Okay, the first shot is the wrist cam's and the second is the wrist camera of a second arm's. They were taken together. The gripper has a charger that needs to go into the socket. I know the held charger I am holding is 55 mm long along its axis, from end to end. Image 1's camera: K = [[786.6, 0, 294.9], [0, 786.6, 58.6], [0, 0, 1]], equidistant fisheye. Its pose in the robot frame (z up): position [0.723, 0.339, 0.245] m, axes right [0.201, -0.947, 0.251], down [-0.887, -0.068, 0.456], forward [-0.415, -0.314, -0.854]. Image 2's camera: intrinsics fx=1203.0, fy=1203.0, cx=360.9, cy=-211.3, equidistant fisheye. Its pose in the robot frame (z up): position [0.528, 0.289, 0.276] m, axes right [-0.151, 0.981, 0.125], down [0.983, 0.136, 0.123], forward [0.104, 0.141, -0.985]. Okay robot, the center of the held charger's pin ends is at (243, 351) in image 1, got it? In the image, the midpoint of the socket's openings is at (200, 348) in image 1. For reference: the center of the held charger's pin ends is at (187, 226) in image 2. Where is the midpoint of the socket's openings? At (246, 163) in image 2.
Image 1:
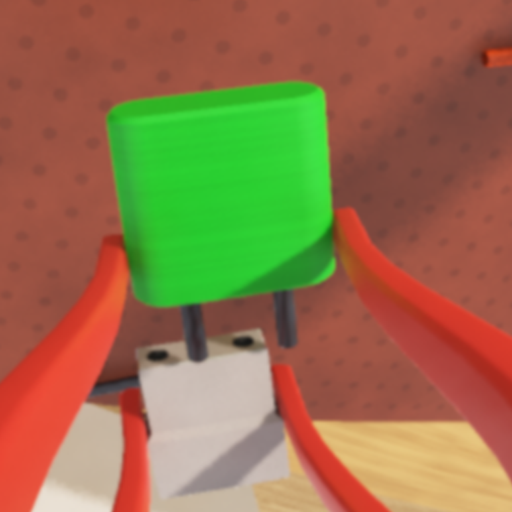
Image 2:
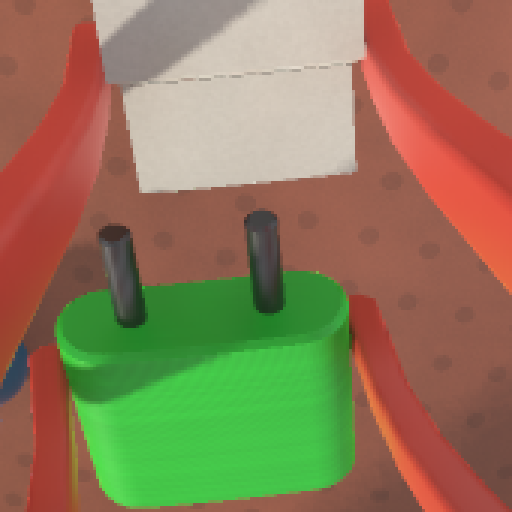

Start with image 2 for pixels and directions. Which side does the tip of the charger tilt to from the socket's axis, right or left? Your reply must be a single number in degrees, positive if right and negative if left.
0
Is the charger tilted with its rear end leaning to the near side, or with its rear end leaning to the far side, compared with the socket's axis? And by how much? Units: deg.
0°
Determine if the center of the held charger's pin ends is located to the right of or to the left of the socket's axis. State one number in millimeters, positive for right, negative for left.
-8.8
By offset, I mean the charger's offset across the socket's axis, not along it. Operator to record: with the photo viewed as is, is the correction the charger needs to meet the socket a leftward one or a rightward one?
Rightward
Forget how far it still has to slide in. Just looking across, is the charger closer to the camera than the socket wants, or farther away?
closer
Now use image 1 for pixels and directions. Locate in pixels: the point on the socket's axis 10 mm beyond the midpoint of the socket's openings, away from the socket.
(194, 310)
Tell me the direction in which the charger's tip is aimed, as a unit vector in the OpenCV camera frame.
[0.07, 0.97, 0.22]
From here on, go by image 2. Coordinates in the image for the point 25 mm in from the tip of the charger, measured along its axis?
(206, 349)
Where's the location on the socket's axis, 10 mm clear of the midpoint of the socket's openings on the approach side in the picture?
(252, 217)
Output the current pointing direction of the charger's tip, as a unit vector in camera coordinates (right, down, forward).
[-0.02, -0.92, -0.40]
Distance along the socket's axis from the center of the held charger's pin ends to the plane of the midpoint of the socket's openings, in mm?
2.8 mm
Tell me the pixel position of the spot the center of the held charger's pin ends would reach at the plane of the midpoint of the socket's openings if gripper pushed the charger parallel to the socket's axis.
(184, 210)
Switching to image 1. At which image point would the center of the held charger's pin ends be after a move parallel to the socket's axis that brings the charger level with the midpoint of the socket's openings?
(244, 362)
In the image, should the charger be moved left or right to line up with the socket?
Left
